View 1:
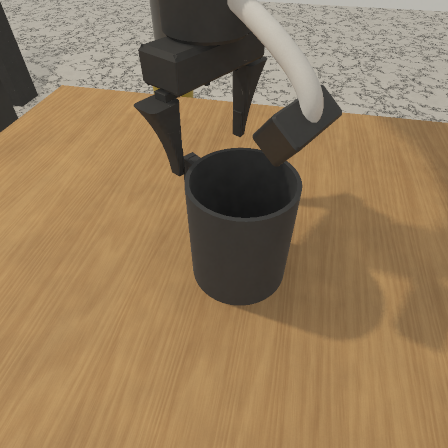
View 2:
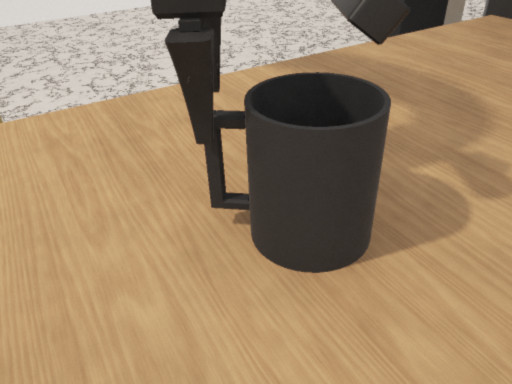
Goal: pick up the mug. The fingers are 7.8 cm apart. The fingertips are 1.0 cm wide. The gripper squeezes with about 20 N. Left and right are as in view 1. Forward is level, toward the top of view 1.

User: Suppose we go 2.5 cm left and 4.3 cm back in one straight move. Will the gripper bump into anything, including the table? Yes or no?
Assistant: No
